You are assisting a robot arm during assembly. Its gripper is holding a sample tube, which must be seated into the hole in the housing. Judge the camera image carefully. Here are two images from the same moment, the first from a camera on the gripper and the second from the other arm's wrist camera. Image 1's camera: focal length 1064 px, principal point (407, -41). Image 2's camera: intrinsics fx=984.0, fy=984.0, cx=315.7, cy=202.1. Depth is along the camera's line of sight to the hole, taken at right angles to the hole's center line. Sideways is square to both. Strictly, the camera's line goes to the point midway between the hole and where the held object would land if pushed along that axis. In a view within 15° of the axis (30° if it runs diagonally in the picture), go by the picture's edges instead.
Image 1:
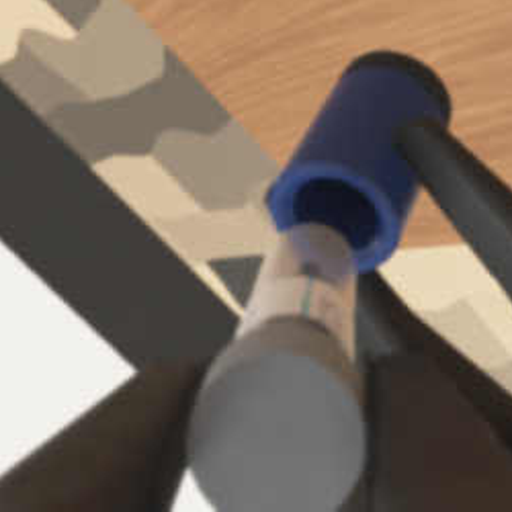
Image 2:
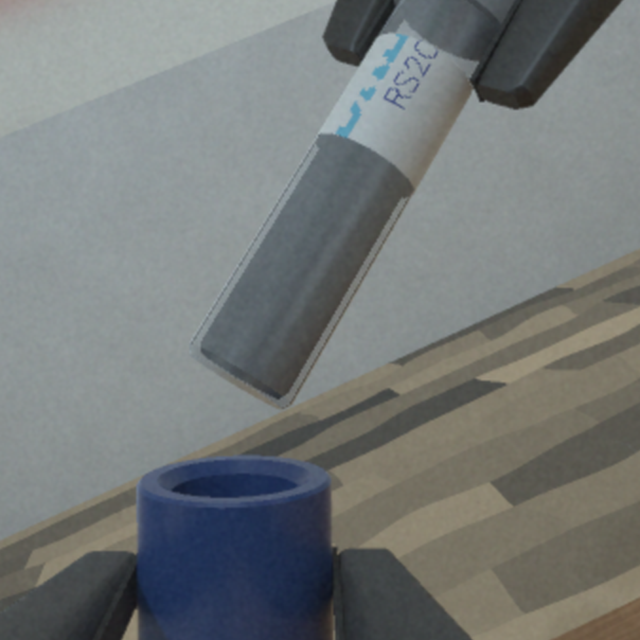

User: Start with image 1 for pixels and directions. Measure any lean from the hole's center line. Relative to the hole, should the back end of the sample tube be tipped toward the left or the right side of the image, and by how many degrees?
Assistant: Toward the left side, 4 degrees

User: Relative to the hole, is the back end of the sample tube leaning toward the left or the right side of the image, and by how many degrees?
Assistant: Toward the right side, 4 degrees

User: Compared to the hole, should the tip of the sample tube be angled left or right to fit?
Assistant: Right.

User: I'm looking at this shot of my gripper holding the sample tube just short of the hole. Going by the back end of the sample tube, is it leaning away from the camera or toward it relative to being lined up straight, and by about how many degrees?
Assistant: Toward the camera, 34°

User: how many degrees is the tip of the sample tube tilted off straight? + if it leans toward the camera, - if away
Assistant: -34°

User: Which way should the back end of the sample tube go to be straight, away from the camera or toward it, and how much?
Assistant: Away from the camera, 34 degrees.
